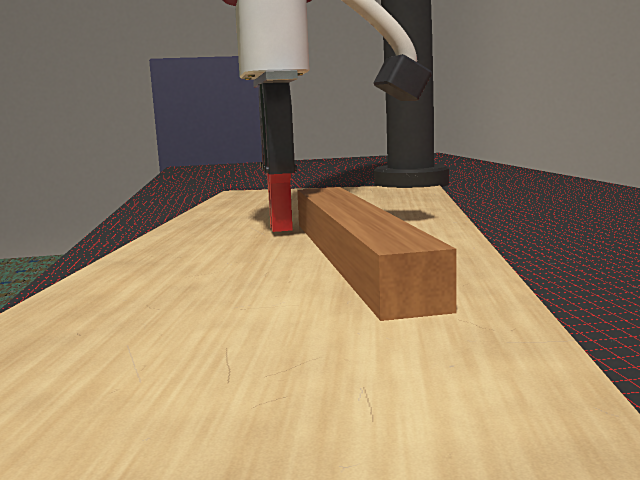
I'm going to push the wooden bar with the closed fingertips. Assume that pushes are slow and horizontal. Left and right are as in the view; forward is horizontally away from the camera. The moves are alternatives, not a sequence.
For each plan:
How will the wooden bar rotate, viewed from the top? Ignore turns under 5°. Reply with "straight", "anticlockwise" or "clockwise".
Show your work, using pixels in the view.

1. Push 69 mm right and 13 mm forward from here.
Center of mass: (353, 233)
Path: (281, 228) to (370, 222)
Looking along the push, its line passes 89 mm left of the center of mass.
Pushing on the left turns it clockwise.
Answer: clockwise

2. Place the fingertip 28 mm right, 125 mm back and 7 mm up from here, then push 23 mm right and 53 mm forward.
Center of mass: (353, 233)
Path: (317, 256) to (354, 235)
Looking along the push, its line passes 3 mm left of the center of mass.
That leaves almost no lever to turn it.
Answer: straight
